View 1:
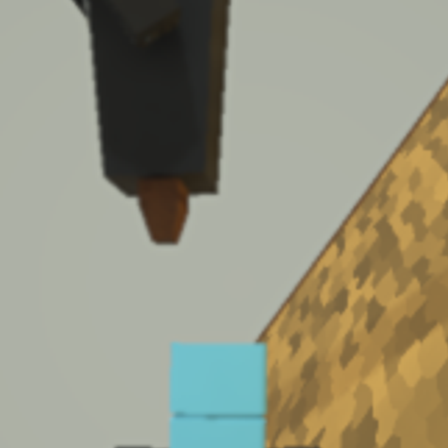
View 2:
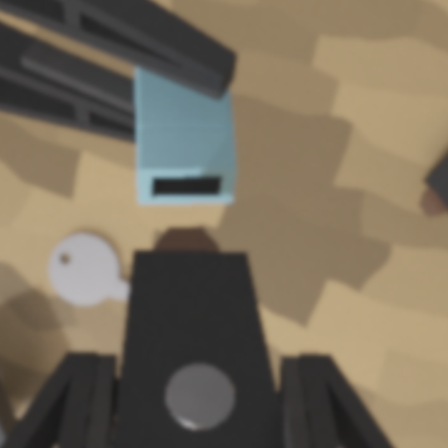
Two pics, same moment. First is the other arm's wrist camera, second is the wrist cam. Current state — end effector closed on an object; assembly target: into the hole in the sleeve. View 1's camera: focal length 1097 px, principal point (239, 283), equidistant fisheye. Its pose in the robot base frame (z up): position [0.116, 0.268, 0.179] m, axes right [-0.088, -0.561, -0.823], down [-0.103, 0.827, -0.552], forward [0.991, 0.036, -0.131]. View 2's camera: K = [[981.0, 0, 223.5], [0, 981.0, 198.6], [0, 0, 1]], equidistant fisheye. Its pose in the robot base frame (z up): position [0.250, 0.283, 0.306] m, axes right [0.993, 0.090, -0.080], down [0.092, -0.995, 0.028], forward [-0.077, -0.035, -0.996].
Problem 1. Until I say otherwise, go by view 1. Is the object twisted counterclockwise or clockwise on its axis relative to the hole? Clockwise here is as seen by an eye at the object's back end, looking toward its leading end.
clockwise
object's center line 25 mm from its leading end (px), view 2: (192, 400)
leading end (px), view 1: (164, 242)
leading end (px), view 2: (184, 230)
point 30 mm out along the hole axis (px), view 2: (196, 375)
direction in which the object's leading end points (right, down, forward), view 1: [0.02, 1.00, -0.07]
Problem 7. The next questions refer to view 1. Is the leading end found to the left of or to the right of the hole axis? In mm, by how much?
left, 6 mm
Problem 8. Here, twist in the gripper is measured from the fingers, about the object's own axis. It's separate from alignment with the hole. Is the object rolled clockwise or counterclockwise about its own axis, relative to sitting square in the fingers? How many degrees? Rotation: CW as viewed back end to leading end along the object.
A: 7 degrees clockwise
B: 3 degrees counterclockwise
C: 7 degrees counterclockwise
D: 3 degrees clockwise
A
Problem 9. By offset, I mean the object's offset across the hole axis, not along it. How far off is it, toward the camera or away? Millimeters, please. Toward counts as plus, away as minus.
+1 mm
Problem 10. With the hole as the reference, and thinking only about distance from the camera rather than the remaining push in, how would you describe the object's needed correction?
Further from the camera
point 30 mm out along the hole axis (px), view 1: (224, 75)
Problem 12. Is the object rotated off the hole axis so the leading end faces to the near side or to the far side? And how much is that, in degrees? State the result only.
0 degrees
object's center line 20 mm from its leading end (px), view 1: (162, 64)
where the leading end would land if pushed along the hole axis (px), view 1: (162, 344)
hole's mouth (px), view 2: (186, 186)
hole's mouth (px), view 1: (220, 345)
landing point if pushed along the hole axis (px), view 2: (181, 164)
